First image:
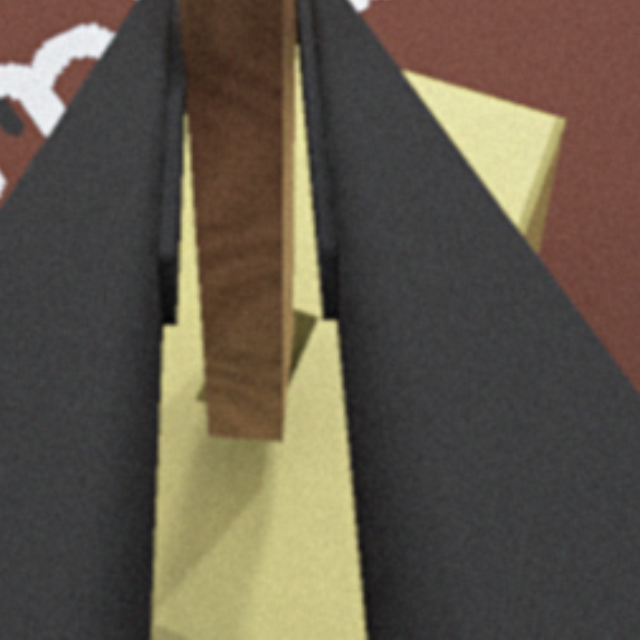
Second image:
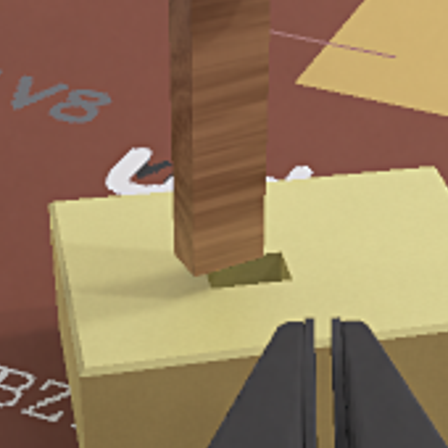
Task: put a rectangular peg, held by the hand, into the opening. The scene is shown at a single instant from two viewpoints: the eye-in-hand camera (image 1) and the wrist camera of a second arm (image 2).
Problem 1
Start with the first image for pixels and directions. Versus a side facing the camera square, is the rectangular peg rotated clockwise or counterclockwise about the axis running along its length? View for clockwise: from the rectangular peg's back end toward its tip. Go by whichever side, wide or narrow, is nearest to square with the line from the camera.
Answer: Clockwise
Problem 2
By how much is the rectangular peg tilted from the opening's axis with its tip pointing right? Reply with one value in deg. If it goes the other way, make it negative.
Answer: 0
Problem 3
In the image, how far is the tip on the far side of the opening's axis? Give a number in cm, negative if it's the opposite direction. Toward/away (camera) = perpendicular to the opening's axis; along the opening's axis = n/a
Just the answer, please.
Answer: -0.48
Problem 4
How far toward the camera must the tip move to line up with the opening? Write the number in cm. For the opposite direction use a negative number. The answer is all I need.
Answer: -0.48
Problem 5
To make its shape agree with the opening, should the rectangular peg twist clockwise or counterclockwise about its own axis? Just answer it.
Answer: Clockwise
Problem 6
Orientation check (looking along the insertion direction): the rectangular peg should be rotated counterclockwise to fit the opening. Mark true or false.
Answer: False
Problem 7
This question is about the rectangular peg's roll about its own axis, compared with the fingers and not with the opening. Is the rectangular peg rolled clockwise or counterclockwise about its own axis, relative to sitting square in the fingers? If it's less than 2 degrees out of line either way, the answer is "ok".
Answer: Clockwise
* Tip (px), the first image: [251, 382]
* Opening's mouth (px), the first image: [258, 357]
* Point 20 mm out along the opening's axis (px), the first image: [255, 241]
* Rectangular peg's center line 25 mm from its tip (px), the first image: [247, 230]
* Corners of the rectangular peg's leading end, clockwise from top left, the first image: [222, 323], [293, 329], [283, 443], [208, 437]
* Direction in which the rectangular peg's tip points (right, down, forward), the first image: [0.00, 0.68, 0.73]
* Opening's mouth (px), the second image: [247, 270]
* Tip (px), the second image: [219, 256]
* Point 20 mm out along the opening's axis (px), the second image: [249, 158]
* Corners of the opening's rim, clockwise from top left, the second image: [201, 260], [281, 252], [292, 280], [211, 289]
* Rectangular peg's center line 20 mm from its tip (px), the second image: [219, 141]
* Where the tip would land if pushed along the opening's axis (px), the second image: [219, 278]
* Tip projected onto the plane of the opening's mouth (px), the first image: [252, 403]
